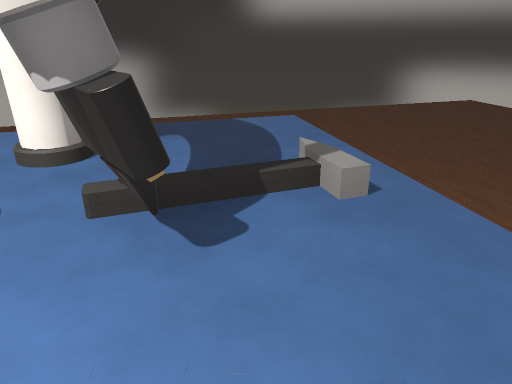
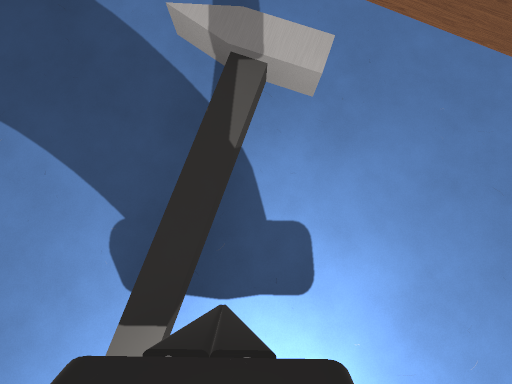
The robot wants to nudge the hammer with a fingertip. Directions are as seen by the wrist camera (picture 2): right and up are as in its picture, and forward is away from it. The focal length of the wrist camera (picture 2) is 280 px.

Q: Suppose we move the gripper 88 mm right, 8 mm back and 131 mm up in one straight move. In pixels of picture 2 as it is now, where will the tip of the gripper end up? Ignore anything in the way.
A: (365, 99)

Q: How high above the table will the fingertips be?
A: 40 mm

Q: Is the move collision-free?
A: Yes
